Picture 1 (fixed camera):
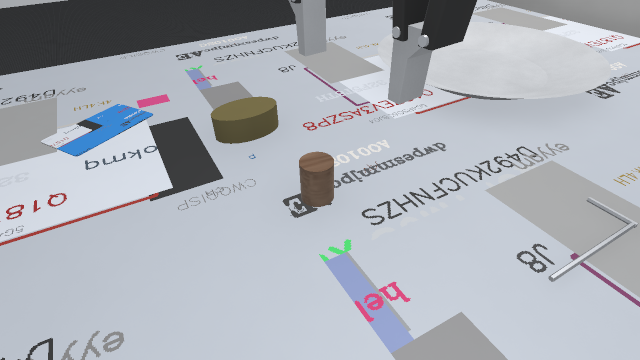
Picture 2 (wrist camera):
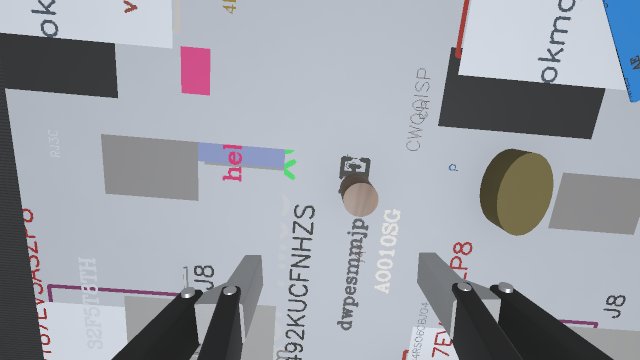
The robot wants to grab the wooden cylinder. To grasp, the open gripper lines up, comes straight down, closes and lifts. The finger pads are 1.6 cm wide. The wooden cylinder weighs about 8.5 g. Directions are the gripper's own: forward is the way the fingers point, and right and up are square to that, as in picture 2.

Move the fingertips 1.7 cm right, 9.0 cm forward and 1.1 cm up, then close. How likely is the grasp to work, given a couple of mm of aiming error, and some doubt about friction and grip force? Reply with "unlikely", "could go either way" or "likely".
likely

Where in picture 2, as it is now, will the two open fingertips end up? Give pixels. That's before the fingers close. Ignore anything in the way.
(305, 196) and (402, 194)

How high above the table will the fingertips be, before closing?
0.7 cm
